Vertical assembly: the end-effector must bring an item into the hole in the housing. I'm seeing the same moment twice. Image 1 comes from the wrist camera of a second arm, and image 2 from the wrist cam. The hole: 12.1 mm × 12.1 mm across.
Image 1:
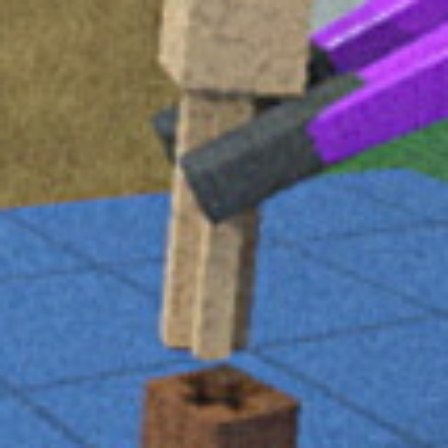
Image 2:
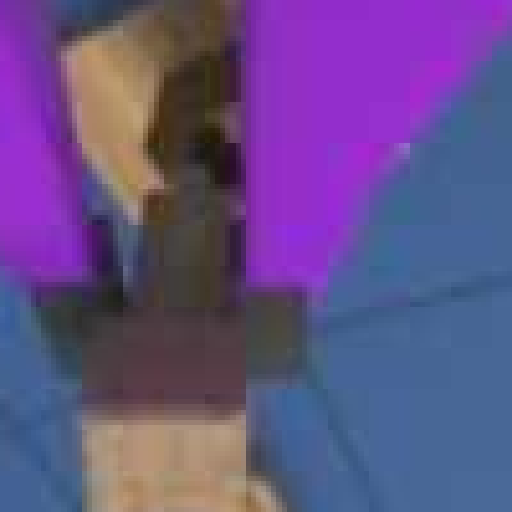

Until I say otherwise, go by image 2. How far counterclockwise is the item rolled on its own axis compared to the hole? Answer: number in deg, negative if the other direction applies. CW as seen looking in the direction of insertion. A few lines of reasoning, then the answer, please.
Across its leading end, its midline runs from (152, 199) to (230, 200)
Matched to the hole, that would run from (158, 214) to (225, 185)
So it's rolled about 28° clockwise
Final answer: -28
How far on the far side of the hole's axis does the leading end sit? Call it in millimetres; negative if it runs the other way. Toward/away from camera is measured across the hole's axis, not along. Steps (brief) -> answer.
Image 2: leading end at (191, 200), hole at (222, 167)
Image 1: leading end at (203, 346), hole at (222, 392)
Let g be the gap along the axis, d the offset away from image 2's camera, and s the offset to the right in image 2
s ≈ -3.1 mm
In image 2 it looks 4.9 mm out along the axis: 0.5 g + 0.87 d + 0.01 s = 4.9
In image 1 it looks 5.7 mm out along the axis: 0.93 g - 0.04 d - 0.37 s = 5.7
Solving: g = 5.0 mm, d = 2.8 mm
Final answer: 2.8
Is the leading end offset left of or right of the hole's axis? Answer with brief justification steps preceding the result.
Leading end at (191, 200), hole at (222, 167)
Gap along the axis ≈ 5.0 mm
Pushed straight in, it lands at (195, 181)
Its miss has a component of 24.2 px left
Scale that way ≈ 7.68 px/mm
Offset = 24.2 / 7.68 = 3.2 mm
Final answer: left
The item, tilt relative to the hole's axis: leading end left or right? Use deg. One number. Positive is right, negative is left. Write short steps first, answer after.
Leading end at (191, 200)
50 mm back along its center line: (166, 447)
If it were straight, that would be at (146, 448)
The difference has a component of 19.5 px right
At about 9.78 px/mm, that's 19.5 / 9.78 = 2.0 mm
Its back end leans asin(2.0 / 50) = 2° that way, so its leading end points left
Final answer: -2
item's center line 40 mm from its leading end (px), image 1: (230, 64)
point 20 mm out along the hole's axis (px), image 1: (233, 250)
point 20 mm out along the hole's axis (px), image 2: (209, 247)
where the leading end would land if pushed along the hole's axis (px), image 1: (200, 381)
